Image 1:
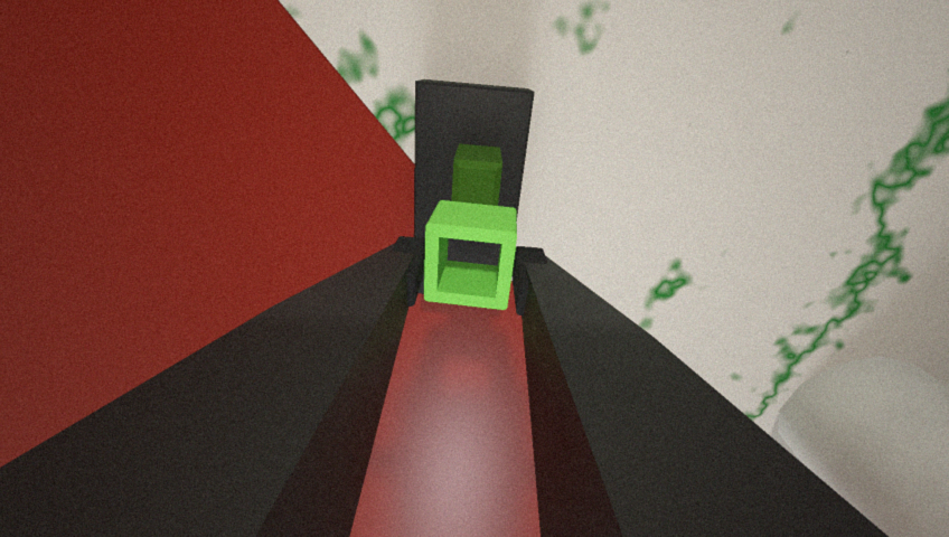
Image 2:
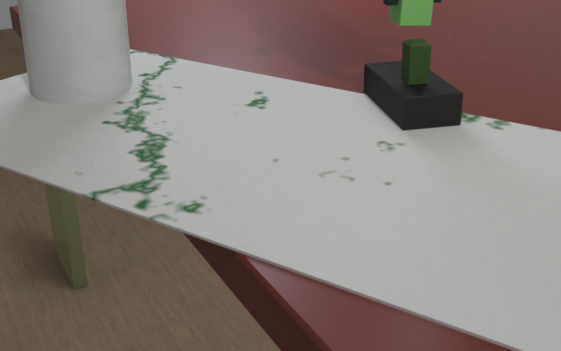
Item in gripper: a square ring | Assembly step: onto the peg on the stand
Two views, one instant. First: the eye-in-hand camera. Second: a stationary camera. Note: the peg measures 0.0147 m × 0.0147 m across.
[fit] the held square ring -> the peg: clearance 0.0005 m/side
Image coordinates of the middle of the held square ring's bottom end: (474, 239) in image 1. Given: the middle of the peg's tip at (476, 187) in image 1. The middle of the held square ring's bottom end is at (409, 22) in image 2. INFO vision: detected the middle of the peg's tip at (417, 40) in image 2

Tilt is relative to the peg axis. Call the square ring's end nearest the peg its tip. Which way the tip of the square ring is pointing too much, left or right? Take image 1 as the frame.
It points too much to the right.
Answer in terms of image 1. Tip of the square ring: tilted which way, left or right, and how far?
3° to the right
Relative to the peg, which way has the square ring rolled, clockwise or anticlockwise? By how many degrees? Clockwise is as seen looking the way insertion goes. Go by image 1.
0°
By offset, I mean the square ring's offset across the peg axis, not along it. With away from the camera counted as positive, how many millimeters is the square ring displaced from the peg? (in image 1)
13.3 mm
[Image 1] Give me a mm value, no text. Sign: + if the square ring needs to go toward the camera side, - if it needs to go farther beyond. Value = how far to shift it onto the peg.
13.3
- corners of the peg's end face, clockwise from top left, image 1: (459, 167), (495, 170), (491, 205), (457, 202)
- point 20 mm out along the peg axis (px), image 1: (474, 208)
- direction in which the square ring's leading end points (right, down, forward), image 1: [0.08, -0.46, 0.89]
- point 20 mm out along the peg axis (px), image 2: (418, 10)
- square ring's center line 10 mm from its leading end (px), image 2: (411, 7)
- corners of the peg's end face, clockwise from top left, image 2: (406, 39), (421, 38), (427, 42), (412, 43)
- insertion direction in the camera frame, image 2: [0.02, 0.91, 0.41]
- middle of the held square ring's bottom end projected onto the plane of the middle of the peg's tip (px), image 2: (408, 36)
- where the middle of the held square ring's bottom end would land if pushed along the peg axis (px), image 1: (475, 228)
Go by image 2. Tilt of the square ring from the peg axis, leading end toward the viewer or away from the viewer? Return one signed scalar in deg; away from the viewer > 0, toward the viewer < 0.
-1
